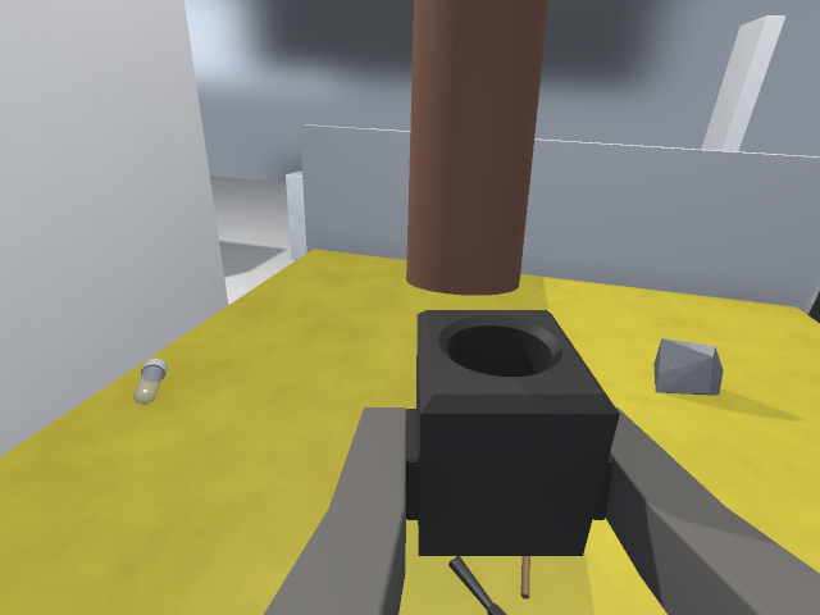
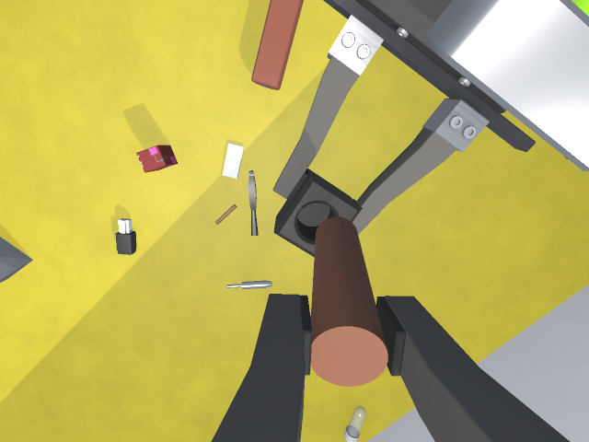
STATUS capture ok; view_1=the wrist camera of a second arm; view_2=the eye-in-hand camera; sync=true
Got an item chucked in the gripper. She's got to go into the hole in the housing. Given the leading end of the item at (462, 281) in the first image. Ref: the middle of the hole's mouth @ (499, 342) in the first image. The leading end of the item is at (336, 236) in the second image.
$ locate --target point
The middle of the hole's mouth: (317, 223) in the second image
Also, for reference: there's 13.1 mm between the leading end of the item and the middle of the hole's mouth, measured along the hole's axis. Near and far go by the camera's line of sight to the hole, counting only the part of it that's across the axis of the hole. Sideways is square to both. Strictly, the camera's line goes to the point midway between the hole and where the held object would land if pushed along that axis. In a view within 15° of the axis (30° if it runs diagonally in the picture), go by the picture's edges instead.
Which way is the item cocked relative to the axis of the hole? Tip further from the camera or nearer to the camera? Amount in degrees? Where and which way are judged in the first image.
Nearer, 9°
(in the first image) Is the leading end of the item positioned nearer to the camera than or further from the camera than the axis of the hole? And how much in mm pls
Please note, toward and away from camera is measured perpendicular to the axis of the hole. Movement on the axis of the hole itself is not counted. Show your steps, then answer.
The first image: tip at (462, 281), hole at (499, 342)
The second image: tip at (336, 236), hole at (317, 223)
Let g be the gap along the axis, d the offset away from the first image's camera, and s the offset to the right in the first image
s ≈ -7.3 mm
In the first image it looks 9.6 mm out along the axis: 0.87 g + 0.49 d + 0.02 s = 9.6
In the second image it looks 6.4 mm across the axis (right is positive): -0.89 d - 0.46 s = 6.4
Solving: g = 13.1 mm, d = -3.4 mm
So: Nearer, 3.4 mm
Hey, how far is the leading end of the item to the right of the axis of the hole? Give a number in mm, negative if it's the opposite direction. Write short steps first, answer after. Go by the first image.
Tip at (462, 281), hole at (499, 342)
Gap along the axis ≈ 13.1 mm
Pushed straight in, it lands at (458, 347)
Its miss has a component of 40.2 px to the left
Scale that way ≈ 5.47 px/mm
Offset = 40.2 / 5.47 = 7.3 mm
So: -7.3
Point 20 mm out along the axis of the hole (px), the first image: (509, 238)
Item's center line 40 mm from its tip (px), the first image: (479, 9)
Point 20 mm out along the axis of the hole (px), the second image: (321, 235)
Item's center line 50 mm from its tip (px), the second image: (342, 305)
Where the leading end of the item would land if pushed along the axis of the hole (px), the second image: (332, 228)
